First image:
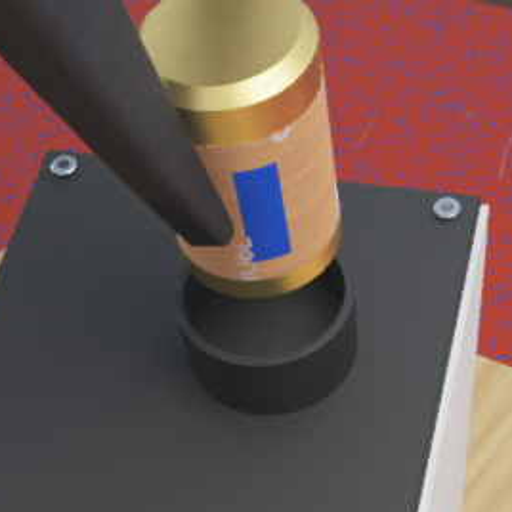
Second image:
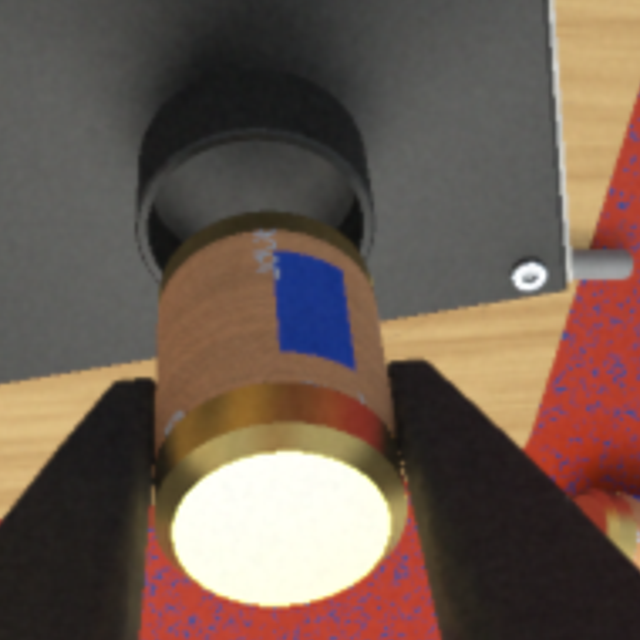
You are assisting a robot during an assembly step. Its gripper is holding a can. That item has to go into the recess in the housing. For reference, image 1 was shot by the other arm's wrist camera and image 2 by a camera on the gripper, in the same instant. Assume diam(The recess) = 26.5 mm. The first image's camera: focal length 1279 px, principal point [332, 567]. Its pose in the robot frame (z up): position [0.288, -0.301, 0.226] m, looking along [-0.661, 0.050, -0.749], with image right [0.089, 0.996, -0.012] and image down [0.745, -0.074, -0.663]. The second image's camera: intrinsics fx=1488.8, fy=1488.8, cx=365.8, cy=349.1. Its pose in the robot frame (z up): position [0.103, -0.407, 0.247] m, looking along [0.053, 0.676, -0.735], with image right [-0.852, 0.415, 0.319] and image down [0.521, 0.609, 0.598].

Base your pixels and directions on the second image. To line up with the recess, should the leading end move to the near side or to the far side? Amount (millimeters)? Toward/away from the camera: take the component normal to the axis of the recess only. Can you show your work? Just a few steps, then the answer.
The second image: leading end at [265, 290], recess at [256, 232]
The first image: leading end at [262, 244], recess at [264, 291]
Let g be the gap along the axis, d the offset away from the second image's camera, and s the offset to the right in the second image
s ≈ 0.8 mm
In the second image it looks 6.8 mm out along the axis: 0.6 g + 0.8 d = 6.8
In the first image it looks 7.1 mm out along the axis: 0.65 g - 0.37 d + 0.66 s = 7.1
Solving: g = 10.5 mm, d = 0.6 mm
Answer: near side, 0.6 mm

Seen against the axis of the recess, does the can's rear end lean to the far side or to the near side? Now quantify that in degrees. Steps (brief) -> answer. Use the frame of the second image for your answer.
If it were straight, the can would be seen about 39° from end-on
It's seen about 37° from end-on
Its rear end leans 39 - 37 = 2° to the near side, so its leading end points to the far side
Answer: near side, 2 degrees
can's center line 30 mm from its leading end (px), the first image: [231, 87]
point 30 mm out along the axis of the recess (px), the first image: [240, 152]
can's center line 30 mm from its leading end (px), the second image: [277, 466]
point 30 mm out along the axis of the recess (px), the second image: [264, 399]
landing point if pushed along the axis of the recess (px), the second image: [262, 236]
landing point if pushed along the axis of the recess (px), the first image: [269, 288]

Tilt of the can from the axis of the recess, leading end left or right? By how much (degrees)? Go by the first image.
right, 1 degree

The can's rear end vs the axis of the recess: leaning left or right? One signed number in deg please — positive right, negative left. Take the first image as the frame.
-1
